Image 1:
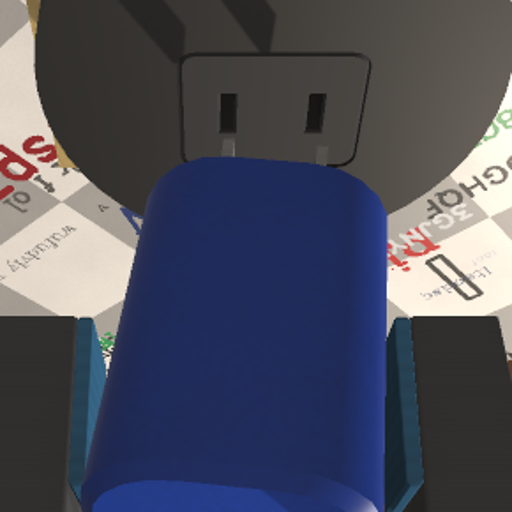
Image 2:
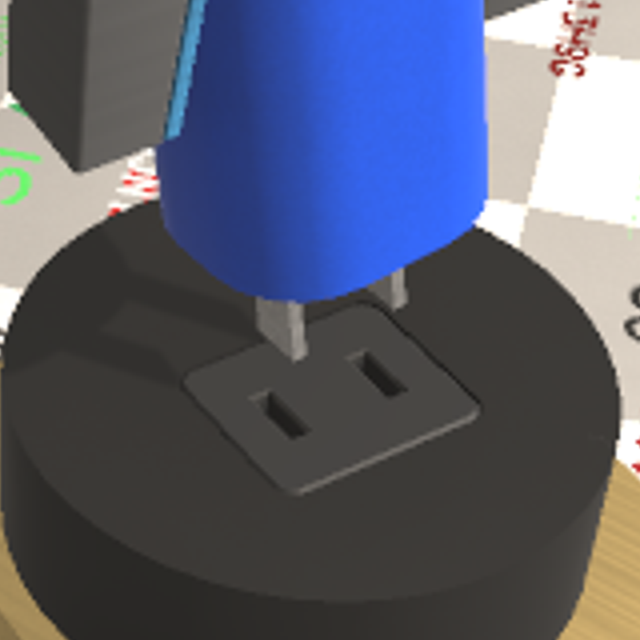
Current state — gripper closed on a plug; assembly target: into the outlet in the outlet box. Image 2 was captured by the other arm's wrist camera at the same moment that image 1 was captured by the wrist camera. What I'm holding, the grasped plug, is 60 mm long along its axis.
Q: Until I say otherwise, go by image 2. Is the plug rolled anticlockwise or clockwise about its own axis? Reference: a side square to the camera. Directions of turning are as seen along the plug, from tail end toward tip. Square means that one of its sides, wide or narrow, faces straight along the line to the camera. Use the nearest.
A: Anticlockwise
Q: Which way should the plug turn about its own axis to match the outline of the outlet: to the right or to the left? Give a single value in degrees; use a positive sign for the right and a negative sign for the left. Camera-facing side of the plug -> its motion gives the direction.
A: 0
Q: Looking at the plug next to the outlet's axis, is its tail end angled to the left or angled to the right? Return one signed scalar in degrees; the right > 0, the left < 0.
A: -9
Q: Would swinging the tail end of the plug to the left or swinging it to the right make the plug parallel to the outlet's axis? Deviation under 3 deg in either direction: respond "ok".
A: Right
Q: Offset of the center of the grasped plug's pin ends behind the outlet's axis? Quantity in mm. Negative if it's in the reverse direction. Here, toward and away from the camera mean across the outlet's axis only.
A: 1.0
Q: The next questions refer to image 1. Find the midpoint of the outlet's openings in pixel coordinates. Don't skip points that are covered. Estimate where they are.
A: (270, 113)
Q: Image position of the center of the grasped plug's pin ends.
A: (274, 158)
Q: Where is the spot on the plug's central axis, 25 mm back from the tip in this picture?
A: (258, 292)
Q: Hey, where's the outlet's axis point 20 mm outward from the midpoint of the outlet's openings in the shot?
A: (275, 219)
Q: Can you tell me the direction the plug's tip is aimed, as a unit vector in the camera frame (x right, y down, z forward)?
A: [0.12, -0.81, 0.57]
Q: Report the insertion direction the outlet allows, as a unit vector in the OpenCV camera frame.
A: [0.00, -0.87, 0.49]
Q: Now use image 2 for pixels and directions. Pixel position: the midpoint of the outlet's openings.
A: (328, 393)
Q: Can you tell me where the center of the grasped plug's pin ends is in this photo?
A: (332, 319)
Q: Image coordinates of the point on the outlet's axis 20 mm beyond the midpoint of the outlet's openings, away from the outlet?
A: (346, 255)
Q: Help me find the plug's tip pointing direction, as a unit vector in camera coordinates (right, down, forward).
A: [0.21, 0.76, 0.61]
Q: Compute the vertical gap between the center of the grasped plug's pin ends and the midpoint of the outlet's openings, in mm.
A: 10.0
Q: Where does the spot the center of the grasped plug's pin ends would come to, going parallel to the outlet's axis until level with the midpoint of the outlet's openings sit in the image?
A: (323, 387)
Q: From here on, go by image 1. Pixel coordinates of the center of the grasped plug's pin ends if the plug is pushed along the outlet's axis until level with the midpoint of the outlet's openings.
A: (272, 108)
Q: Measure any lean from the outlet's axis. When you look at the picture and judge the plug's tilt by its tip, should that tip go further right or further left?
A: The tip should go further left.
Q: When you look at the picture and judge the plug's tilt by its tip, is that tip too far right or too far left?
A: The tip is too far right.
